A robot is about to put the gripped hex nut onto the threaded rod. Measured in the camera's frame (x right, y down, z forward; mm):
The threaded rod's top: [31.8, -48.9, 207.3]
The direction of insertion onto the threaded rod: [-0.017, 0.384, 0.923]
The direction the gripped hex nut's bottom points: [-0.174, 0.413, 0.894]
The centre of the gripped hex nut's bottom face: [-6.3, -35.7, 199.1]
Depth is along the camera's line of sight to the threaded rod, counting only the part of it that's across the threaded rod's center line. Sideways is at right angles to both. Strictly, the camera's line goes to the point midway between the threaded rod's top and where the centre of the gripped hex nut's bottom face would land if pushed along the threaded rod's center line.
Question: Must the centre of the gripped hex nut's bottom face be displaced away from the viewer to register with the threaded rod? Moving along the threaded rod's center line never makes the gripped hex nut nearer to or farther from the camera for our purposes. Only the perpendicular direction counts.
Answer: Yes
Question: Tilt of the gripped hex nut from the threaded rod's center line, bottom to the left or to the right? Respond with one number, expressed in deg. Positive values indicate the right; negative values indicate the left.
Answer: -9
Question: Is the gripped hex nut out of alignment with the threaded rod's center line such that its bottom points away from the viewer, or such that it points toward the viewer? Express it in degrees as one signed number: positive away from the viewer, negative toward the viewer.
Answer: -3
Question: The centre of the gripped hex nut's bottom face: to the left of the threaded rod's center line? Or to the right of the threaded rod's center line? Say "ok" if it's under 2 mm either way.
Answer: Left
